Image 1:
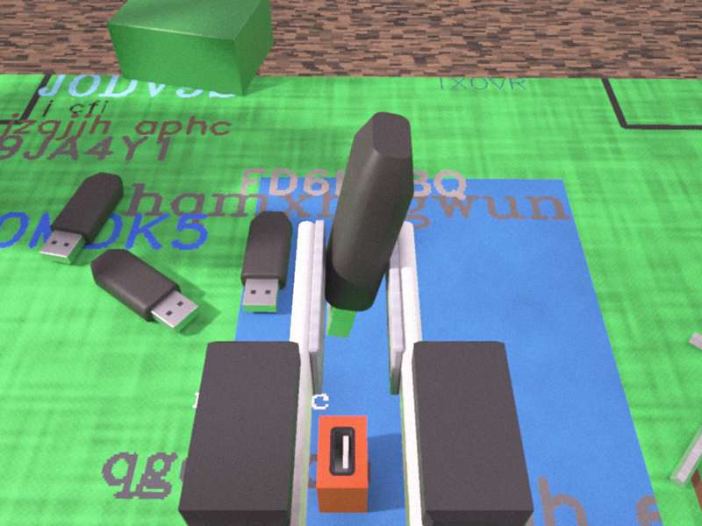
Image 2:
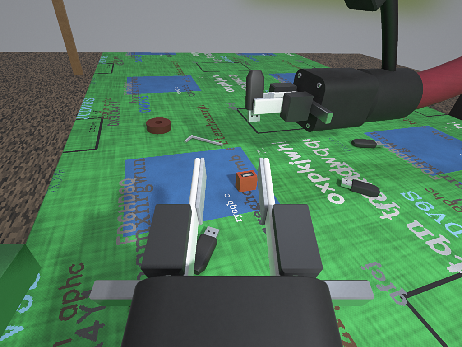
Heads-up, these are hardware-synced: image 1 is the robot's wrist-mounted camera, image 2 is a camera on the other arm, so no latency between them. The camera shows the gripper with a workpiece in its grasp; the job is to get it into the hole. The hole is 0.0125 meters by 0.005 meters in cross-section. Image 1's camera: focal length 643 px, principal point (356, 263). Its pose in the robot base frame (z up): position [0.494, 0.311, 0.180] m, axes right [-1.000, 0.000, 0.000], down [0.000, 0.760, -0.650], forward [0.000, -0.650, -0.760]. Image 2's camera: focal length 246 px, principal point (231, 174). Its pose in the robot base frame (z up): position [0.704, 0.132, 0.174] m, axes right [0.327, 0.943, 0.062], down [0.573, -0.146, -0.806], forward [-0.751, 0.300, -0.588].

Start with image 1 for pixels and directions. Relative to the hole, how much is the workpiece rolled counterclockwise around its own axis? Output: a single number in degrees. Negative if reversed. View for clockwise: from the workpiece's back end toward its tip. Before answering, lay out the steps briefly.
Across its tip, its midline runs from (326, 311) to (348, 314)
Matched to the hole, that would run from (326, 311) to (348, 314)
So it's rolled about 0°
So: 0

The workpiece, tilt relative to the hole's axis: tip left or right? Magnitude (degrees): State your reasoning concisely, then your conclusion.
Tip at (337, 312)
30 mm back along its center line: (368, 211)
If it were straight, that would be at (334, 207)
The difference has a component of 34.6 px right
At about 5.91 px/mm, that's 34.6 / 5.91 = 5.9 mm
Its back end leans asin(5.9 / 30) = 11° that way, so its tip points left
So: Left, 11°

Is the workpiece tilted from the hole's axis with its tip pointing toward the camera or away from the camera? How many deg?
Away, 1°
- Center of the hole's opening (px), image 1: (342, 450)
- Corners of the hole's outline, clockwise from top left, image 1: (334, 430), (351, 430), (351, 472), (333, 472)
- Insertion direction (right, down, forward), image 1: [0.00, 0.65, 0.76]
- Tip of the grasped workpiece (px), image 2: (253, 121)
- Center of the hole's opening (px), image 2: (247, 174)
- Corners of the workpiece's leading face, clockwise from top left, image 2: (247, 121), (258, 120), (259, 121), (248, 122)
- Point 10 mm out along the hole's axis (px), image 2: (247, 167)
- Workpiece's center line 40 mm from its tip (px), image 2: (255, 78)
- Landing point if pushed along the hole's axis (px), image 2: (247, 174)
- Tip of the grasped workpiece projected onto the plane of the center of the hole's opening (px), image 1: (342, 450)

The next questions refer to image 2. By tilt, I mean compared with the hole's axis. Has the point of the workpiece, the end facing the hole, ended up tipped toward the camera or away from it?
Toward the camera

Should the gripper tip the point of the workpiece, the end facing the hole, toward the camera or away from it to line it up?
Away from it
